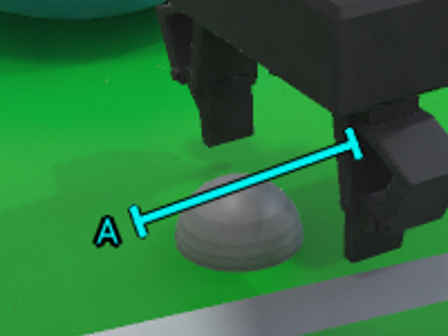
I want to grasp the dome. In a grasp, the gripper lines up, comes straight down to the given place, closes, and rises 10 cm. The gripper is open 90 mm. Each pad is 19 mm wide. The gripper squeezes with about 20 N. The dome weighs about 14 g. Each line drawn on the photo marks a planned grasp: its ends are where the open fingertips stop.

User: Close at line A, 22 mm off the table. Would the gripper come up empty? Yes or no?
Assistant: Yes
